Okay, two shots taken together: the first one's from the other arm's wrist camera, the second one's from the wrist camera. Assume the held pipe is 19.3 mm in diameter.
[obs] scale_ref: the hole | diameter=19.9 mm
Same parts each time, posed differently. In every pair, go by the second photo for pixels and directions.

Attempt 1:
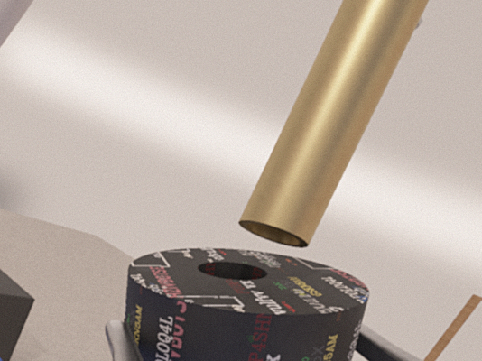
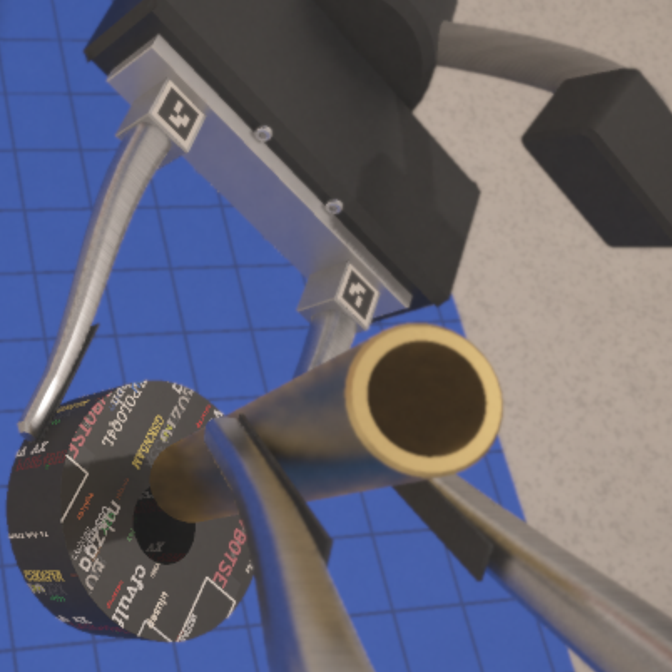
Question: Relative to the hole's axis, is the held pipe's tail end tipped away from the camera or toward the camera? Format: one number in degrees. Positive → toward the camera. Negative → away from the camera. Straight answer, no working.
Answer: +27.3
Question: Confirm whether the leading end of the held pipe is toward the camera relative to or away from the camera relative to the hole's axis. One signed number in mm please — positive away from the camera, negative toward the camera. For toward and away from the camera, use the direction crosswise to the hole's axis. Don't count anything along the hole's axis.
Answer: -1.5

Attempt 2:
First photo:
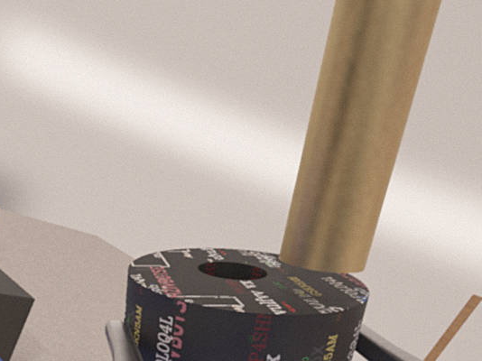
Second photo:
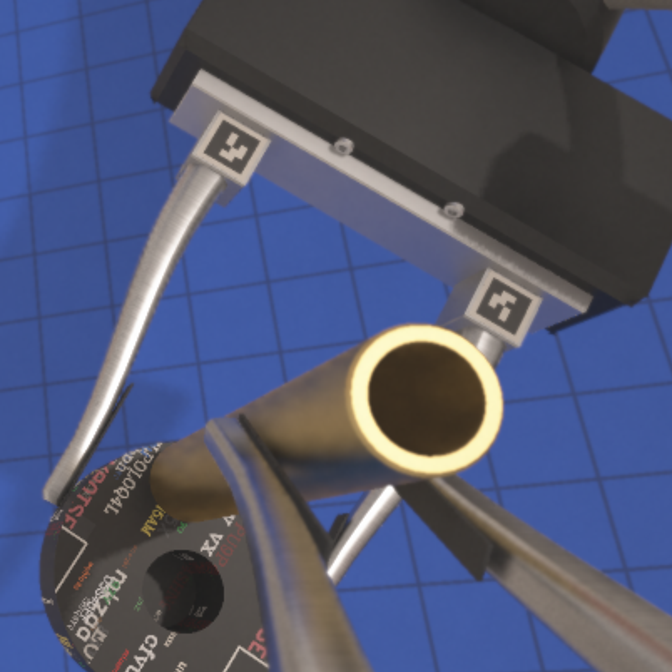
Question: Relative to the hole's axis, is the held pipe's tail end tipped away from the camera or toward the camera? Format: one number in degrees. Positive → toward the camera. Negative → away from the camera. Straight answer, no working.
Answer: +2.3
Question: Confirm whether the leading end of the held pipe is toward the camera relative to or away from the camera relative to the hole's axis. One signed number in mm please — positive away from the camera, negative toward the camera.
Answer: +3.0

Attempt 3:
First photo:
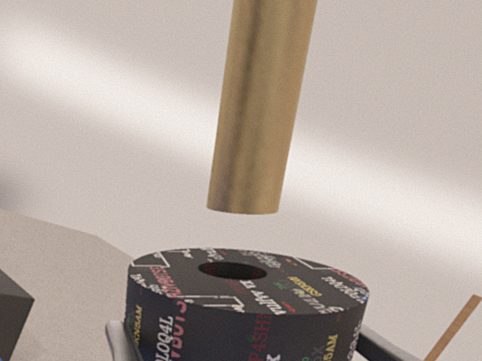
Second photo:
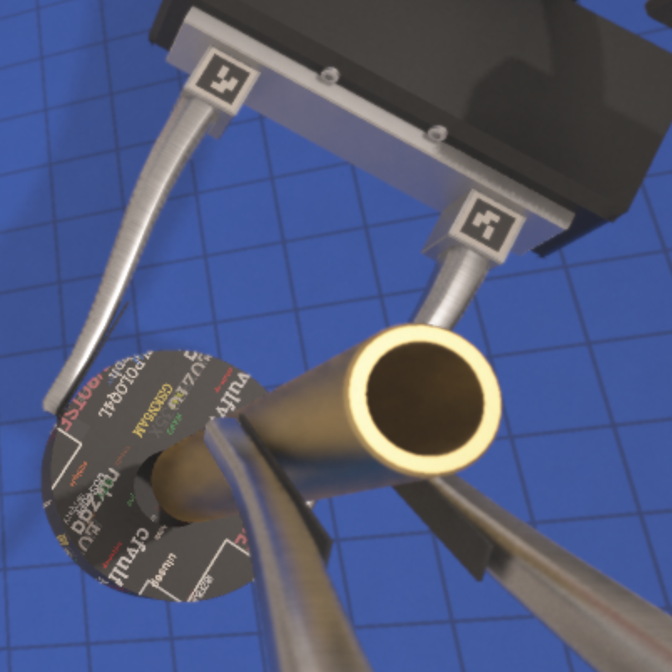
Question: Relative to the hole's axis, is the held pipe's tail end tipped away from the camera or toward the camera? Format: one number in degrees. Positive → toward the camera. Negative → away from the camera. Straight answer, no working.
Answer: +0.2
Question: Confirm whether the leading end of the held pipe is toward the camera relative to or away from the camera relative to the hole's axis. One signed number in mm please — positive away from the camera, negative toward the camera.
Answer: 0.0

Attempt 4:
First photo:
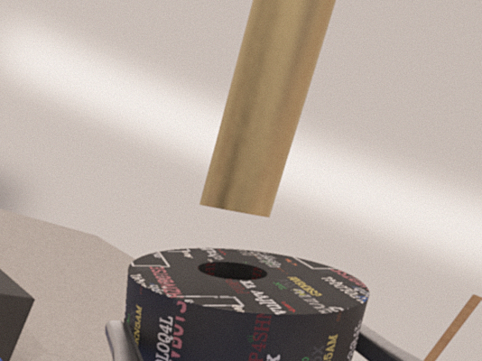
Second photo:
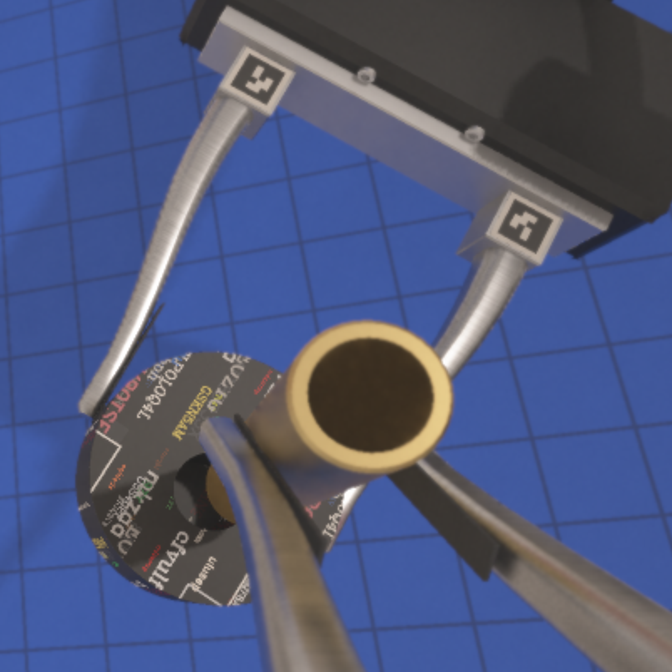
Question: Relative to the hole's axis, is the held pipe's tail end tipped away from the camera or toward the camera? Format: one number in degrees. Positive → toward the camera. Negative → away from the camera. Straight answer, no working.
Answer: +10.2
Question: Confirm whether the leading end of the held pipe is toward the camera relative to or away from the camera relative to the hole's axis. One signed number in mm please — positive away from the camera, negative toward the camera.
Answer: +3.0

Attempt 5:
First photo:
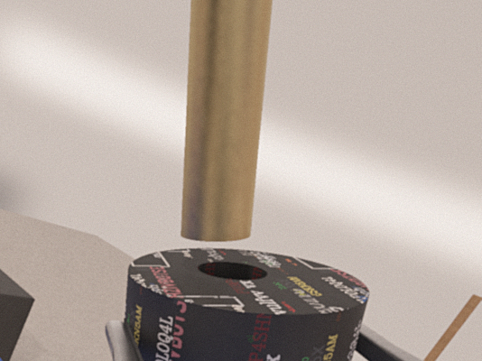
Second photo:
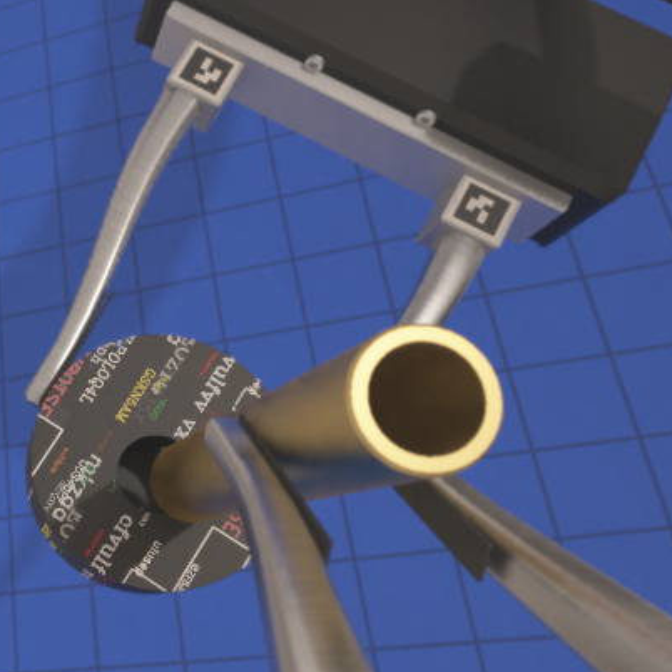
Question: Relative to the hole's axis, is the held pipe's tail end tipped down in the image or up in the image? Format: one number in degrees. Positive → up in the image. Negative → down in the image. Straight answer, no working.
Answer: -3.2
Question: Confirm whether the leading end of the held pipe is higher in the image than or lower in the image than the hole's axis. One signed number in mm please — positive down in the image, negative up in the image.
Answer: +3.4
